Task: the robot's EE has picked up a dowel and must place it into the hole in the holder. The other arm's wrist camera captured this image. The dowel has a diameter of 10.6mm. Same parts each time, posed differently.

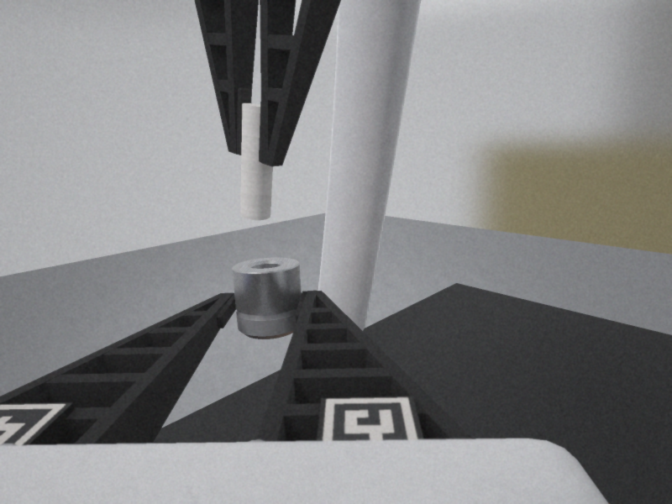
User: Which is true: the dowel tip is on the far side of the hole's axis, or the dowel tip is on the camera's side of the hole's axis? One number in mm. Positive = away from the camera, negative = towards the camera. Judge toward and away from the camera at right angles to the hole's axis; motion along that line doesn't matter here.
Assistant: +5
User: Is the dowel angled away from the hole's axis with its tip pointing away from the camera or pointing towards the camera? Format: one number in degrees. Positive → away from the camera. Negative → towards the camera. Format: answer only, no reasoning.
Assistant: +13
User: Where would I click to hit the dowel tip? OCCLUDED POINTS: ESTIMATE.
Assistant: (255, 215)
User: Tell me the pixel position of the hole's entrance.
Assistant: (266, 264)
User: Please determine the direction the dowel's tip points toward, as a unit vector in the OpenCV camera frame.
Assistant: [-0.11, 0.92, 0.39]

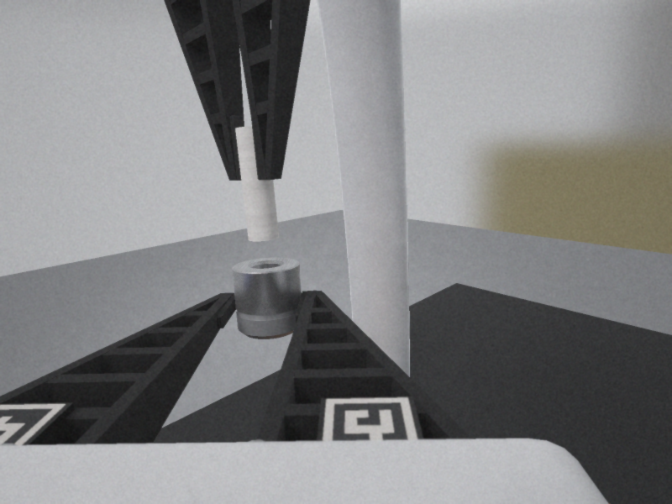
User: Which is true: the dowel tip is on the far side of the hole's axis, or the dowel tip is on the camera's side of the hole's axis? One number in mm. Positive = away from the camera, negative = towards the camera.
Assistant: 0
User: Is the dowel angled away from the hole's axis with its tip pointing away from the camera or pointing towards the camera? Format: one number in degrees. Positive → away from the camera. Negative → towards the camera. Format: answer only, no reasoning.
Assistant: +1
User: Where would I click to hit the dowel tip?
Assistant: (263, 238)
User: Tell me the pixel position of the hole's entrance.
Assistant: (266, 264)
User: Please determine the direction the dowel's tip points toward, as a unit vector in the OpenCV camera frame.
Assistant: [0.07, 0.97, 0.22]
